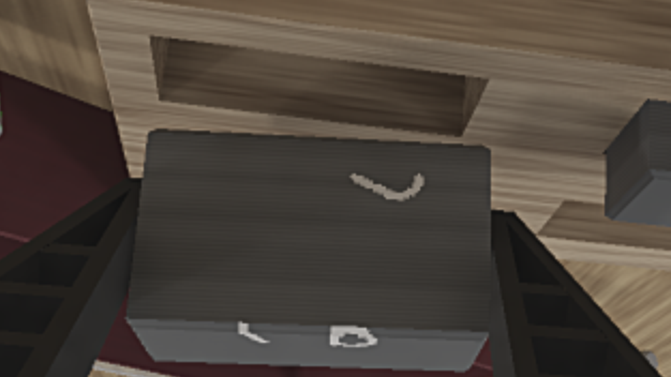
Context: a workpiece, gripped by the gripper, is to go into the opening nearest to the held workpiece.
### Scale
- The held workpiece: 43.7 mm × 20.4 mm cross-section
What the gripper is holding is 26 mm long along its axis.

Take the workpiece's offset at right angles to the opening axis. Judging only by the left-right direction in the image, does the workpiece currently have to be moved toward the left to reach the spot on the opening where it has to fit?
Yes
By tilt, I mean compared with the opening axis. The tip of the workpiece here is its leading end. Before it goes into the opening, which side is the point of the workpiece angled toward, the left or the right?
It's angled toward the left.
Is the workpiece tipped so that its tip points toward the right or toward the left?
Its tip points toward the left.
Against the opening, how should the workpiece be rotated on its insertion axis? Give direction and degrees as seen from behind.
Clockwise 4°
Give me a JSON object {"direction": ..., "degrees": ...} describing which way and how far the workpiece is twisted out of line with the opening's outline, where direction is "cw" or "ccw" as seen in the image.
{"direction": "ccw", "degrees": 4}
